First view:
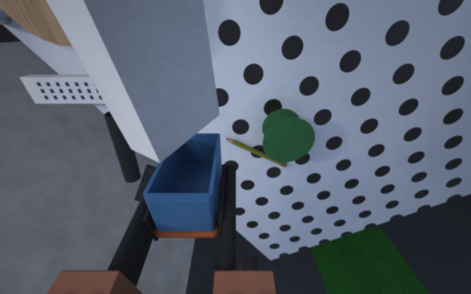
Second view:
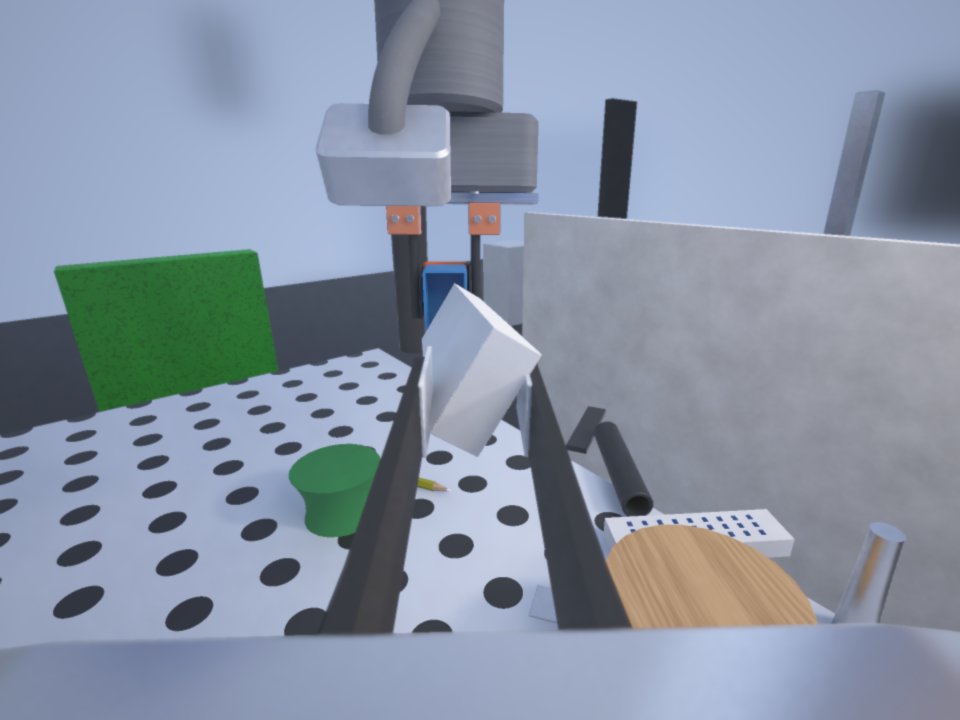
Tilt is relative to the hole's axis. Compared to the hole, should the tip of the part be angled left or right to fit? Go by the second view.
Right.

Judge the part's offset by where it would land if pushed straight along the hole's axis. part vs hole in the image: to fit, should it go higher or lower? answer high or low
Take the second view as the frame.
high

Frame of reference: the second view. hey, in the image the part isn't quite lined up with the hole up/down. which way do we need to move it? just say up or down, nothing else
up

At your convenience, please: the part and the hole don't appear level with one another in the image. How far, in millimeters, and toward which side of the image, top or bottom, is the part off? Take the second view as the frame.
Toward the bottom, 3 mm

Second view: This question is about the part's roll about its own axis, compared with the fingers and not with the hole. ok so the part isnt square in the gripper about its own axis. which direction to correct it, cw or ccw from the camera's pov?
ccw

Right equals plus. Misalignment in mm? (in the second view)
3 mm

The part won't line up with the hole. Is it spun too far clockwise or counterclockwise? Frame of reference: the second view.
It's spun 32° too far clockwise.

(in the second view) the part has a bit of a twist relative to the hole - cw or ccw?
cw

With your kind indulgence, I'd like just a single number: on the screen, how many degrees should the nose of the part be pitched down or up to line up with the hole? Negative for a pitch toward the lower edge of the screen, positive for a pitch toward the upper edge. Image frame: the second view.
+5°

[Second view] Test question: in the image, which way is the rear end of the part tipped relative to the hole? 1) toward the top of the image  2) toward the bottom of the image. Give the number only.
1
